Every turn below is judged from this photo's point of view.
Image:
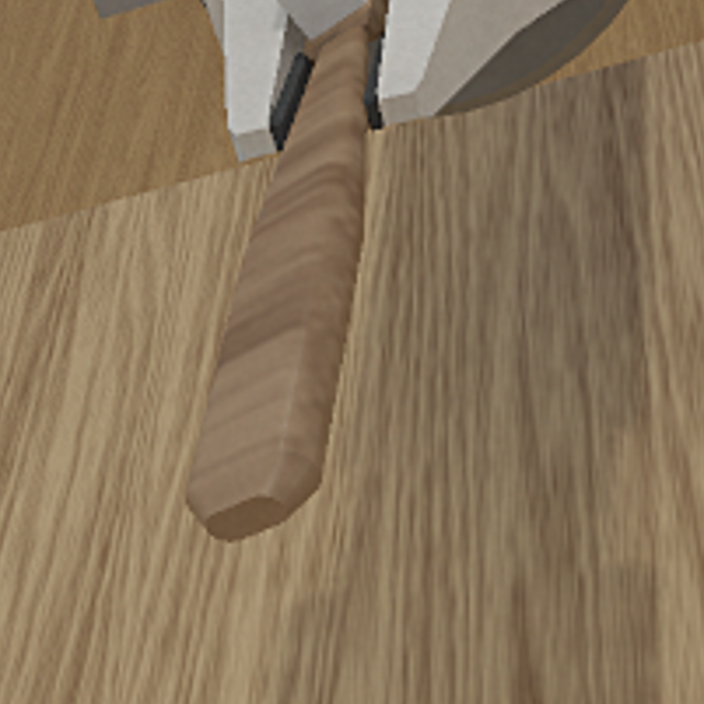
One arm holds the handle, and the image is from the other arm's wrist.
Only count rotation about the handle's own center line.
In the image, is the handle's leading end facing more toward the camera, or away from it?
Toward
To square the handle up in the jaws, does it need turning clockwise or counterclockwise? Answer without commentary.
Clockwise
